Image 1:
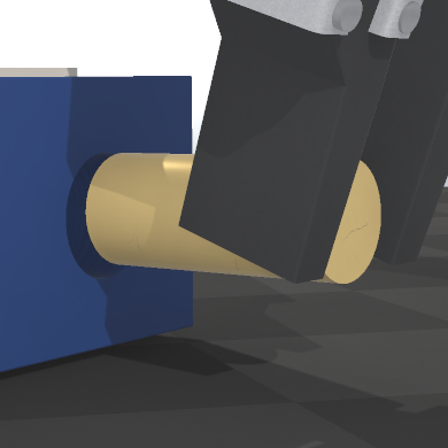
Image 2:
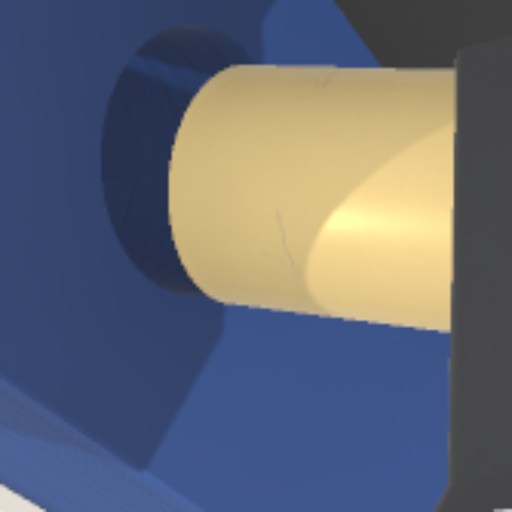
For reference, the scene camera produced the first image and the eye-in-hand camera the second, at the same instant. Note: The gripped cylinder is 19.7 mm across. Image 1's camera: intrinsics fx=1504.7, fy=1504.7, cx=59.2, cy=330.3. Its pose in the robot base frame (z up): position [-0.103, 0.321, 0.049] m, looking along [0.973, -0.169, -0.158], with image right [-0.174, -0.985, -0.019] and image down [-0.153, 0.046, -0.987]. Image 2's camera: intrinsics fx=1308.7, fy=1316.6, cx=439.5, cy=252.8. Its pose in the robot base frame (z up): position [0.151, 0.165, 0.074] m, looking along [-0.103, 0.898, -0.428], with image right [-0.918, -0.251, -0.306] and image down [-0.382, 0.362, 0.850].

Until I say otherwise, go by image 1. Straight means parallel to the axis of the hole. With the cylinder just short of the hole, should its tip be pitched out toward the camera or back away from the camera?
Out toward the camera
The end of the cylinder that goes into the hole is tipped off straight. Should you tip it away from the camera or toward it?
toward
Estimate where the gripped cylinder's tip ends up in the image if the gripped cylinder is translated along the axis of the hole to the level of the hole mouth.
[100, 207]
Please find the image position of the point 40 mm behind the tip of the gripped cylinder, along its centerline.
[314, 219]
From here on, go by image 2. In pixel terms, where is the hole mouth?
[199, 161]
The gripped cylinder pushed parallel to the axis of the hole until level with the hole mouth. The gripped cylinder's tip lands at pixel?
[200, 184]
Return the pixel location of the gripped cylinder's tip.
[245, 185]
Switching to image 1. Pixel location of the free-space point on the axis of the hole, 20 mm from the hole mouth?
[198, 220]
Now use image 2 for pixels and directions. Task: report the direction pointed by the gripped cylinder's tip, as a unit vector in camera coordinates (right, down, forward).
[-0.88, -0.09, 0.46]
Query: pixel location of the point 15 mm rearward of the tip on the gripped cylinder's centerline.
[402, 197]
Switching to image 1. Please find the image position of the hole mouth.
[104, 216]
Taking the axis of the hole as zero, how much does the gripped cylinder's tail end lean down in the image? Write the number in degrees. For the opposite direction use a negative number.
1
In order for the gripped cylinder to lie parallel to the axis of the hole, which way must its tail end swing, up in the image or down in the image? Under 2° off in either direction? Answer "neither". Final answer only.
neither
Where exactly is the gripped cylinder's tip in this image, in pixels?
[123, 208]
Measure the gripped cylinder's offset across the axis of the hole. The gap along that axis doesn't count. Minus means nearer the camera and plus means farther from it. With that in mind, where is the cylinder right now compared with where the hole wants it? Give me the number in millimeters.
-1 mm
